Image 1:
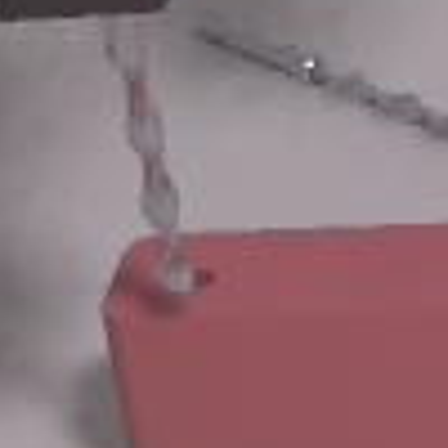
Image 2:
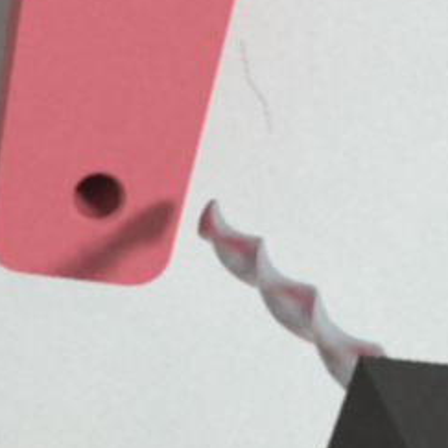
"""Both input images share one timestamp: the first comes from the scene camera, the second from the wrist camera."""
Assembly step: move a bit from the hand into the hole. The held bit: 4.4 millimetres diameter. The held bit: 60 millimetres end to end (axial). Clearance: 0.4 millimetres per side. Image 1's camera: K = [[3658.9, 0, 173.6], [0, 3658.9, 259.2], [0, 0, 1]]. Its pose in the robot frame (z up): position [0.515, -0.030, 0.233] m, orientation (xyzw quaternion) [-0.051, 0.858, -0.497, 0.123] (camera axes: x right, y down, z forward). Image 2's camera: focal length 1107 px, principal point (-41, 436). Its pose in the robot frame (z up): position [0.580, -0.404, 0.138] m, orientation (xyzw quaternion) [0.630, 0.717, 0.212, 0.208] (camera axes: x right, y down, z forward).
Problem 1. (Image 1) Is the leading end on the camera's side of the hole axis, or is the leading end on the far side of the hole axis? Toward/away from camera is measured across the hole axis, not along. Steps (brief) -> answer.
Image 1: leading end at (176, 284), hole at (190, 277)
Image 2: leading end at (208, 218), hole at (97, 198)
Let g be the gap along the axis, d the offset away from image 1's camera, and s the offset to the right in image 1
s ≈ -1.8 mm
In image 1 it looks -0.5 mm out along the axis: 0.88 g + 0.48 d = -0.5
In image 2 it looks 10.6 mm across the axis (right is positive): -1.0 d + 0.06 s = 10.6
Solving: g = 5.3 mm, d = -10.7 mm
Final answer: Camera's side
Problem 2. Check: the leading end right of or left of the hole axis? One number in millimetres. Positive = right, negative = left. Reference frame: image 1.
-1.8
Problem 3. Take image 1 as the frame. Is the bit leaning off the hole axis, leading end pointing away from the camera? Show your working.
Leading end at (176, 284)
30 mm back along its center line: (134, 83)
If it were straight, that would be at (132, 49)
The difference has a component of 27.4 px towards the camera
At about 3.95 px/mm, that's 27.4 / 3.95 = 6.9 mm
Its back end leans asin(6.9 / 30) = 13° that way, so its leading end points away from the camera
Final answer: Yes
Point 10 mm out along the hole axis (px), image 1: (177, 202)
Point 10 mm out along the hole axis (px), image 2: (104, 238)
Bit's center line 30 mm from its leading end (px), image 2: (354, 359)
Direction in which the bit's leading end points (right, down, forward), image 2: [-0.20, -0.53, 0.82]
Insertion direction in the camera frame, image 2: [0.03, -0.57, 0.82]
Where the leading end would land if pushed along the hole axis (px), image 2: (200, 198)
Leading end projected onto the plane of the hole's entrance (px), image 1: (183, 324)
